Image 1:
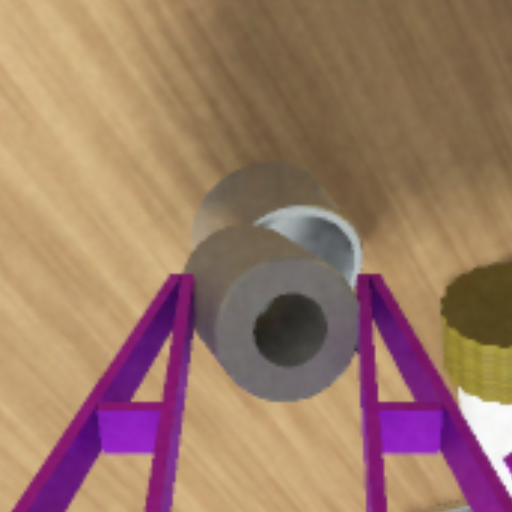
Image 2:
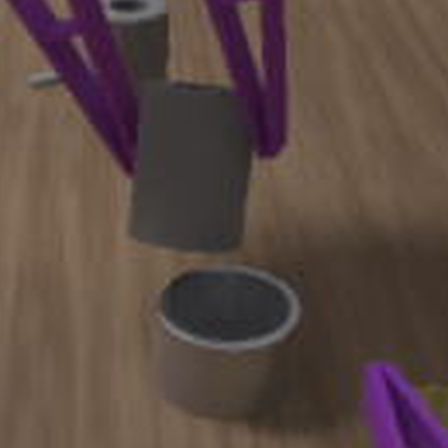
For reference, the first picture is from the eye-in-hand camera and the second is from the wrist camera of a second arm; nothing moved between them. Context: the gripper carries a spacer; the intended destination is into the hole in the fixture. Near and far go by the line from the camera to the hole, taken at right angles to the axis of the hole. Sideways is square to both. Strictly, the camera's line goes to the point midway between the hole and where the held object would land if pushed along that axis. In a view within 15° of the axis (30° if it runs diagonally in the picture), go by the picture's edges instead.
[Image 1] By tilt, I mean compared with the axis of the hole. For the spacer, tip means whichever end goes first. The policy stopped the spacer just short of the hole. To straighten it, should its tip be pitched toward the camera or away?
Its tip should be pitched toward the camera.
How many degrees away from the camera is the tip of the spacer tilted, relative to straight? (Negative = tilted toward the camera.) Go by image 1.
21°
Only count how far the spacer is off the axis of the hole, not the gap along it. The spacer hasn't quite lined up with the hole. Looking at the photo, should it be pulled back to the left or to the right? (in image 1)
It should be pulled back to the right.
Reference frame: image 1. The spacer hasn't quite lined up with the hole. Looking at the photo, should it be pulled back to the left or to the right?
It should be pulled back to the right.
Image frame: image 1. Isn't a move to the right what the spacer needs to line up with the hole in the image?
Yes
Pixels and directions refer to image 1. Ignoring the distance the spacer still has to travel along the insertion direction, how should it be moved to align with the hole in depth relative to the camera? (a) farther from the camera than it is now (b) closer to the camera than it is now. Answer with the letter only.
a
